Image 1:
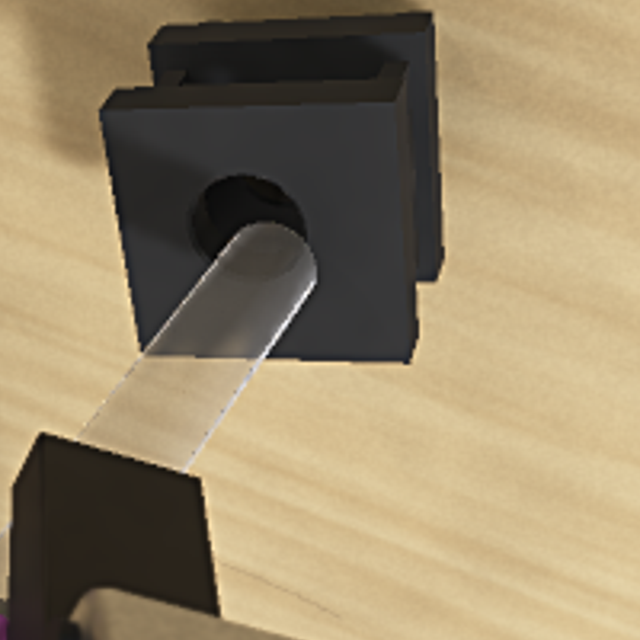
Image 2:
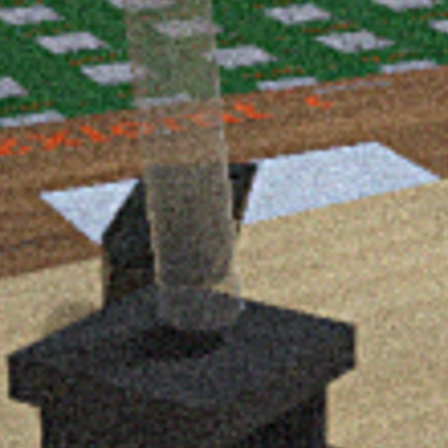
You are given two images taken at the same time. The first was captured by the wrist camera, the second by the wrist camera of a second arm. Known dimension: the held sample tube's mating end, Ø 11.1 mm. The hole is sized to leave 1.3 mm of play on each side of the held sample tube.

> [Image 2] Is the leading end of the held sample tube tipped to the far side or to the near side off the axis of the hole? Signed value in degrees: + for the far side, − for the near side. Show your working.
Leading end at (202, 315)
30 mm back along its center line: (179, 114)
If it were straight, that would be at (196, 104)
The difference has a component of 6.9 px to the near side
At about 2.15 px/mm, that's 6.9 / 2.15 = 3.2 mm
Its back end leans asin(3.2 / 30) = 6° that way, so its leading end points to the far side
Final answer: +6

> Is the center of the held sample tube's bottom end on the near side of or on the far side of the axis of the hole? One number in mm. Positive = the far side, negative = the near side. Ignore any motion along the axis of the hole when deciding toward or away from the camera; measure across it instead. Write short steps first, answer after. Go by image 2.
Image 2: leading end at (202, 315), hole at (170, 340)
Image 1: leading end at (274, 260), hole at (246, 229)
Let g be the gap along the axis, d the offset away from image 2's camera, and s the offset to the right in image 2
s ≈ 4.5 mm
In image 2 it looks 3.3 mm out along the axis: 0.93 g + 0.38 d = 3.3
In image 1 it looks 1.7 mm out along the axis: 0.53 g - 0.79 d + 0.32 s = 1.7
Solving: g = 2.9 mm, d = 1.6 mm
Final answer: +1.6

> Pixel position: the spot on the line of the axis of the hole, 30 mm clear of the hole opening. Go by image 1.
(176, 363)

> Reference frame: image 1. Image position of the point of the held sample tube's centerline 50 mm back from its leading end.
(90, 510)

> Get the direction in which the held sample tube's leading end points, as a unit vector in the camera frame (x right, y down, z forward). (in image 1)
[0.45, -0.59, 0.67]

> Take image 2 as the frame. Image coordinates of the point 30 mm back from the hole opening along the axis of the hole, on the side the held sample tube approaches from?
(163, 130)

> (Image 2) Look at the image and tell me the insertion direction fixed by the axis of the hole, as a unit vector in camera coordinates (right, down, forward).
[0.00, 0.92, 0.39]

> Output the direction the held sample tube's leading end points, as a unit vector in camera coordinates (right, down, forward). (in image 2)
[0.07, 0.87, 0.49]

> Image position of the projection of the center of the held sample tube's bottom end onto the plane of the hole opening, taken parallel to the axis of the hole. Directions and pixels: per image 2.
(202, 335)

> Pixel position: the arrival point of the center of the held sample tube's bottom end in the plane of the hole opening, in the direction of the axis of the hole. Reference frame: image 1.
(280, 248)
